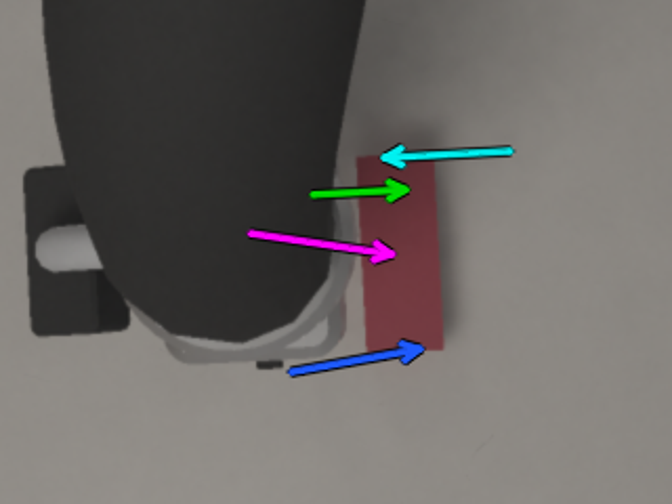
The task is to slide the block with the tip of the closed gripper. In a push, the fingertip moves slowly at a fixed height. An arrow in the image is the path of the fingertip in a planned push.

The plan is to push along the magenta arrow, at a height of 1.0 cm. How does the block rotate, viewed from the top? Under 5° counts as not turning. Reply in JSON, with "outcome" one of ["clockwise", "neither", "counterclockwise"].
{"outcome": "neither"}
